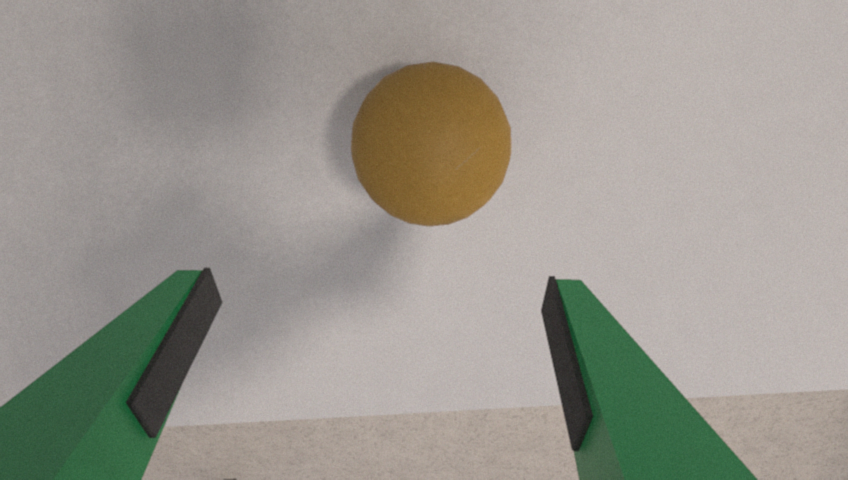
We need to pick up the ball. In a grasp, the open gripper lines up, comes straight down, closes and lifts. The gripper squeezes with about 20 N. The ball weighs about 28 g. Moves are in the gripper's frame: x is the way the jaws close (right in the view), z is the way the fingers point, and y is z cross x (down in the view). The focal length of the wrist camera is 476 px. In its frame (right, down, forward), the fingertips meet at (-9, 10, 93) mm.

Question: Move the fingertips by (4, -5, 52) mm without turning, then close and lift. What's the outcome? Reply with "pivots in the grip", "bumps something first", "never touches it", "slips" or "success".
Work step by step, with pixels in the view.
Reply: Open fingertips: (297, 141) and (530, 145)
Their height above the table: 25 mm
Way in: clear.
The fingers overlap it by 20 mm from their tips.
Width at the pads: 44 mm
Once gripped, the pads press on it about 10° from head-on.
Weight: about 28 g
Center of mass: (431, 146), 2 mm horizontally from the middle of where it's gripped
The pads can hold that.
Answer: success

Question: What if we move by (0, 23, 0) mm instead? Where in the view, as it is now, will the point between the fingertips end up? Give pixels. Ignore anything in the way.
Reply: (384, 361)

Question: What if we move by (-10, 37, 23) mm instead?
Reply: (357, 322)

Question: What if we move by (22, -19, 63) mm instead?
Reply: (480, 78)

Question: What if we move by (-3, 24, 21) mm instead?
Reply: (380, 297)
